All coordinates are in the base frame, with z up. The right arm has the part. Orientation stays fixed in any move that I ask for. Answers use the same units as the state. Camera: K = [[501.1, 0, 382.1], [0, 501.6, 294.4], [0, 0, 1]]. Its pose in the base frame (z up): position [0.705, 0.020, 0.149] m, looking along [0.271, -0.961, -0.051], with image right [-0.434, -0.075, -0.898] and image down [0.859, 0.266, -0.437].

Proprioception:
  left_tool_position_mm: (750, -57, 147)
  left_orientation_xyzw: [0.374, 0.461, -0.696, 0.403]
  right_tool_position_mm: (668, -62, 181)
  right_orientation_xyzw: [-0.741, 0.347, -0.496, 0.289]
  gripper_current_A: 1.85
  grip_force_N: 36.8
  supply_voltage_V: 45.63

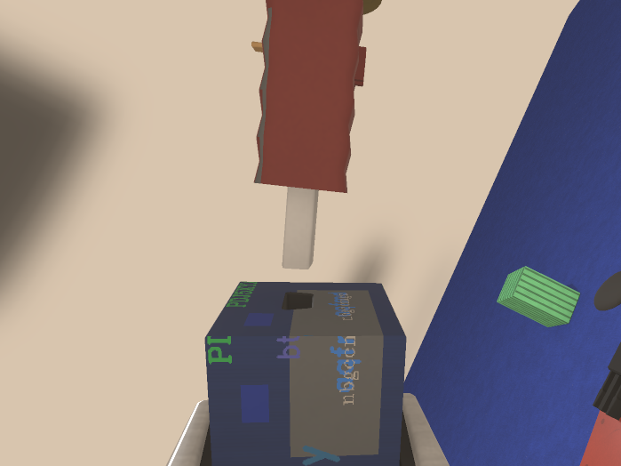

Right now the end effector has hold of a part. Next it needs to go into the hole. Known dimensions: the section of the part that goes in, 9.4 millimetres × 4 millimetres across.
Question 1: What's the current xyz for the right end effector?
(668, -62, 181)
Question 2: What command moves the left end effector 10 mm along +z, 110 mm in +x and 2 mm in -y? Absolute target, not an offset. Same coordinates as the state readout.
(860, -59, 157)
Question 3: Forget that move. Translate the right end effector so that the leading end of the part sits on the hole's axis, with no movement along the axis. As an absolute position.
(668, -62, 181)
